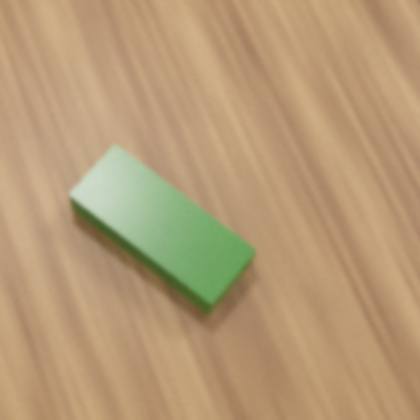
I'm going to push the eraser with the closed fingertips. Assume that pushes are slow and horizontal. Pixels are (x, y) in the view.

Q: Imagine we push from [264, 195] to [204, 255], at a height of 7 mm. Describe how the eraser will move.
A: It slides, and turns clockwise by about 35° (seen from above).
